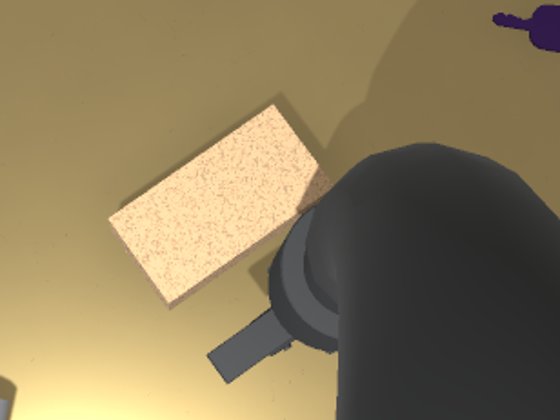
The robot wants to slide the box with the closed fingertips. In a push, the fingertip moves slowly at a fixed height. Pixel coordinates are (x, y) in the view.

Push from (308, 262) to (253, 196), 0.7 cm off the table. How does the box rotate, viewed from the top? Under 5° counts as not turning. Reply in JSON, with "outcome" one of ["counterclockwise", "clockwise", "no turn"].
{"outcome": "counterclockwise"}
